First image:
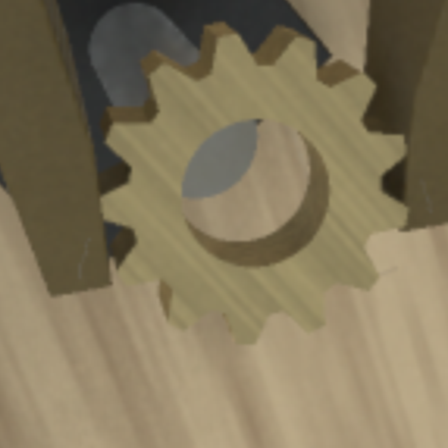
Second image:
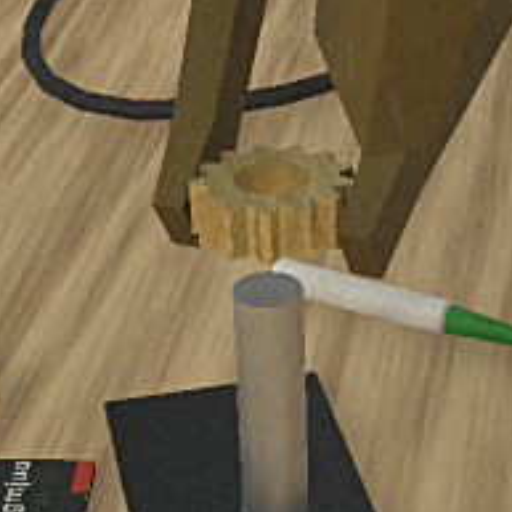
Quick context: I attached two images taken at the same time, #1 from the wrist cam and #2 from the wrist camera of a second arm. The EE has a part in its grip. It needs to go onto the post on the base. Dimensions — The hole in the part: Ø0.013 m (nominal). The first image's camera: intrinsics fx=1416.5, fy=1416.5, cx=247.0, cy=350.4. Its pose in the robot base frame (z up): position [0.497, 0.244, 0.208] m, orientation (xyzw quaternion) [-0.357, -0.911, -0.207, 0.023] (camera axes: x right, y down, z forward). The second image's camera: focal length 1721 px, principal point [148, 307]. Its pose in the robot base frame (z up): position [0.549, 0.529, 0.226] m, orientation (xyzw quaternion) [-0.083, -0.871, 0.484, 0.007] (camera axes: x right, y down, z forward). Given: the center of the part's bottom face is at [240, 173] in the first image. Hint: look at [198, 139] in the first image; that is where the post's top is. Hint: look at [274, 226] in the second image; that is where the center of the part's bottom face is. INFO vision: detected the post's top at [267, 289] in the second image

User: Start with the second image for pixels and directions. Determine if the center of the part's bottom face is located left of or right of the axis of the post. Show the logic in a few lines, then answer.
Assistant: Leading end at [274, 226], post at [267, 289]
Gap along the axis ≈ 12.9 mm
Pushed straight on, it lands at [276, 292]
Its miss has a component of 8.7 px right
Scale that way ≈ 5.87 px/mm
Offset = 8.7 / 5.87 = 1.5 mm
Final answer: Right

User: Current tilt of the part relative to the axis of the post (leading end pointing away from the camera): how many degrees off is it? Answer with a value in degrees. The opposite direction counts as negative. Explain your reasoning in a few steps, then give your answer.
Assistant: Leading end at [274, 226]
10 mm back along its center line: [272, 171]
If it were straight, that would be at [272, 173]
The difference has a component of 1.6 px away from the camera
At about 2.86 px/mm, that's 1.6 / 2.86 = 0.6 mm
Its tail end leans asin(0.6 / 10) = 3° that way, so its leading end points towards the camera
Final answer: -3

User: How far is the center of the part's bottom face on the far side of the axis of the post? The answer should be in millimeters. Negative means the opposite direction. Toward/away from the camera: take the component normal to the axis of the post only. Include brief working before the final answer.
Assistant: The second image: leading end at [274, 226], post at [267, 289]
The first image: leading end at [240, 173], post at [198, 139]
Let g be the gap along the axis, d the offset away from the second image's camera, and s the offset to the right in the second image
s ≈ 1.5 mm
In the second image it looks 10.4 mm out along the axis: 0.85 g + 0.53 d = 10.4
In the first image it looks 4.7 mm out along the axis: 0.27 g - 0.96 d + 0.07 s = 4.7
Solving: g = 12.9 mm, d = -1.1 mm
Final answer: -1.1
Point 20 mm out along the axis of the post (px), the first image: [234, 191]
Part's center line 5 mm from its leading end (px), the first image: [248, 184]
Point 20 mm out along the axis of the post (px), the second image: [264, 186]
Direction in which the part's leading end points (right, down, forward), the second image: [0.07, 0.87, 0.48]
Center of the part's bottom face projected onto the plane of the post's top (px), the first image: [216, 141]
